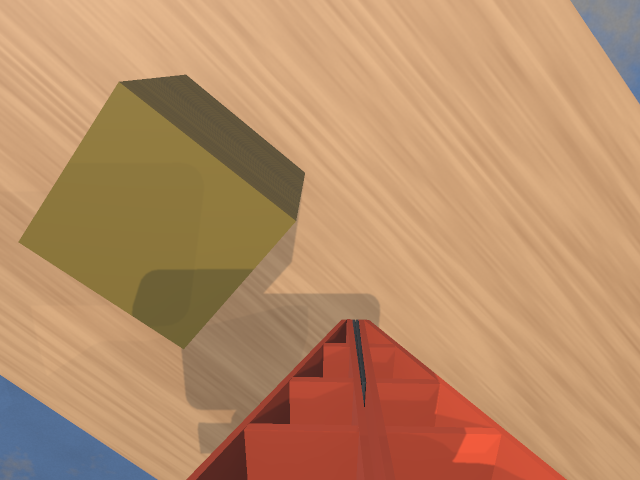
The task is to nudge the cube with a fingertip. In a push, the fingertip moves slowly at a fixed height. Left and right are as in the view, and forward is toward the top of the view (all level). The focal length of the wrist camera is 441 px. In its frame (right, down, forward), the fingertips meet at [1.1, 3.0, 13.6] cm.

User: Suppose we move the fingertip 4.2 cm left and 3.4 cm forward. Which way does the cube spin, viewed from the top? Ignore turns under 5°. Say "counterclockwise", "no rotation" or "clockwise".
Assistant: no rotation
